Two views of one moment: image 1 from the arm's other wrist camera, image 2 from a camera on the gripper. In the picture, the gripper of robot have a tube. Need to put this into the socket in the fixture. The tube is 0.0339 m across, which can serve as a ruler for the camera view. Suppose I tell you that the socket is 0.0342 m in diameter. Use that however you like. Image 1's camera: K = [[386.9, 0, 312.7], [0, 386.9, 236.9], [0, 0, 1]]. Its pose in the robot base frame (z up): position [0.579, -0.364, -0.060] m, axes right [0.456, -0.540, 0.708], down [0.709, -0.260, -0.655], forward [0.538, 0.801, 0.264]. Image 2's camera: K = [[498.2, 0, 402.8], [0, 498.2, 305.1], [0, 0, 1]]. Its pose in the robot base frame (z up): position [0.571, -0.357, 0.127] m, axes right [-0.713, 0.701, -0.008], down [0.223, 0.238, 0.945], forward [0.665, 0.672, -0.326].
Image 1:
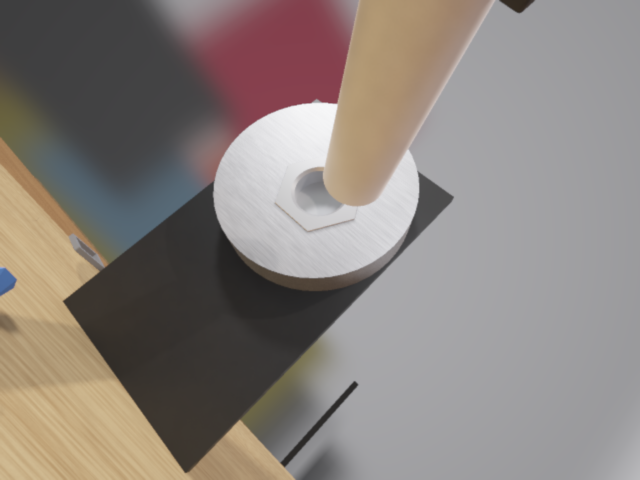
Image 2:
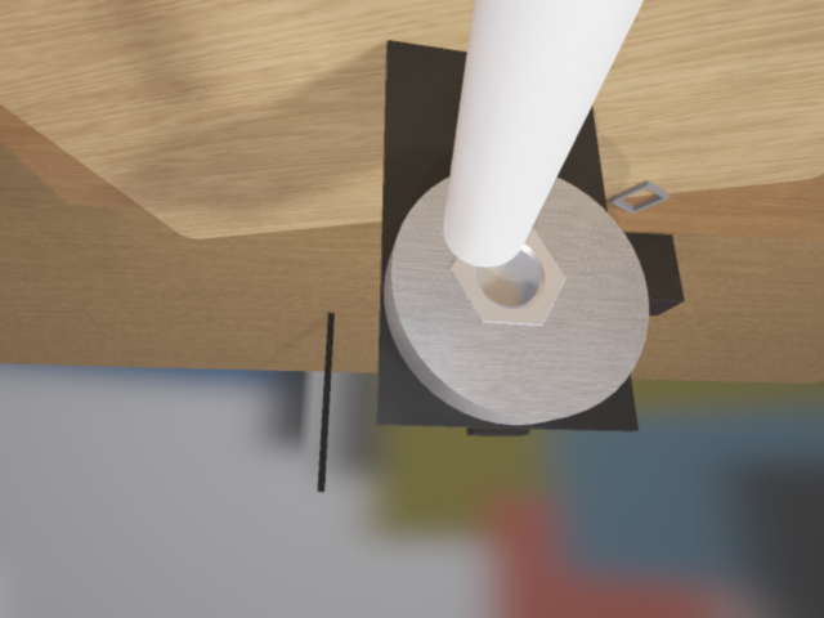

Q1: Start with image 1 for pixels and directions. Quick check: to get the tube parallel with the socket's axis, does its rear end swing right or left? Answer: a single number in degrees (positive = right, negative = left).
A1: -8
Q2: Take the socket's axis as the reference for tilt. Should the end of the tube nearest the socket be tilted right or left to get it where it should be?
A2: right
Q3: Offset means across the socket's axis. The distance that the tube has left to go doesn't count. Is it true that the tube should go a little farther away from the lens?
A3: Yes
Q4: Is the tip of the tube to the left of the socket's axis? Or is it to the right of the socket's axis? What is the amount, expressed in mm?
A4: right, 20.5 mm
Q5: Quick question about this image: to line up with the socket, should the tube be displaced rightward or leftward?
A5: It should be displaced leftward.
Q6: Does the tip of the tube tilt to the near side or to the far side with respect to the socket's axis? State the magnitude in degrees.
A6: far side, 7 degrees
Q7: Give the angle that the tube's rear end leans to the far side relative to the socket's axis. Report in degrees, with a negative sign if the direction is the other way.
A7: -7
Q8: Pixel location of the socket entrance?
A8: [319, 190]
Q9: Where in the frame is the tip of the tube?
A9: [354, 176]
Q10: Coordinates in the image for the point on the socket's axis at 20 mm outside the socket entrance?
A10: [318, 173]
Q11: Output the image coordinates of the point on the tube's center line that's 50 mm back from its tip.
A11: [376, 121]
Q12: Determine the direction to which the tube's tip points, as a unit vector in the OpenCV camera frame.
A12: [-0.07, 0.31, 0.95]
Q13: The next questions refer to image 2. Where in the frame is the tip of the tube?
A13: [484, 229]
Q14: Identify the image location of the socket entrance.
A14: [509, 273]
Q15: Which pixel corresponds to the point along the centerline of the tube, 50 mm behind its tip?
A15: [506, 155]
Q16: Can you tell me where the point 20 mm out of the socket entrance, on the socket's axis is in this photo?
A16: [525, 256]
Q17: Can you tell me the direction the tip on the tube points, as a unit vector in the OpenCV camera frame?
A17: [0.01, 0.33, 0.95]
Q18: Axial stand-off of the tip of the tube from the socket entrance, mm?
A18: 43.4 mm
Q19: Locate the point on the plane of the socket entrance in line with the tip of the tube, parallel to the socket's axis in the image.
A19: [455, 269]
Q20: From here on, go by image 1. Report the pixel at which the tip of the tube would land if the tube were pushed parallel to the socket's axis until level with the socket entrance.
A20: [352, 215]
